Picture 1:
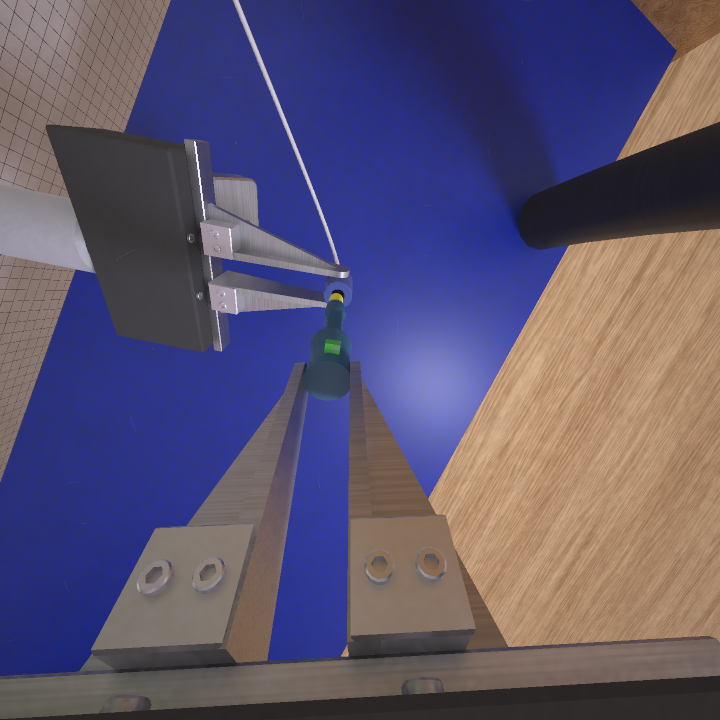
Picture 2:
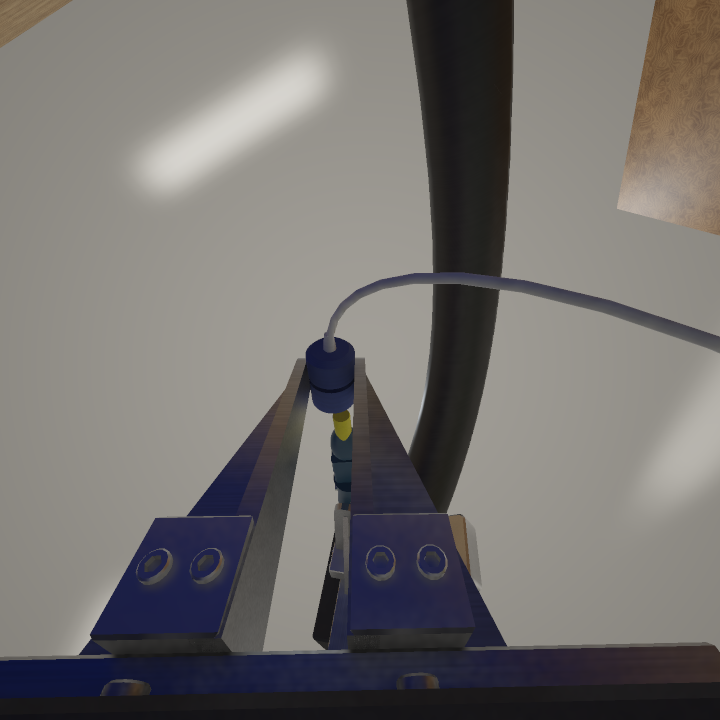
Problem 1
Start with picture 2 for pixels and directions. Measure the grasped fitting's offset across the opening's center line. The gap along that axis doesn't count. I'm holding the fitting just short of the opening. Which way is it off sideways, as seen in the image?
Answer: Right.
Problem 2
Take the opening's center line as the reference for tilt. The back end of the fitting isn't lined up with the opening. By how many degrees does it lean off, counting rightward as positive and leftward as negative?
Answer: +2°
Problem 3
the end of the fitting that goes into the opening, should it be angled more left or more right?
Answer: right
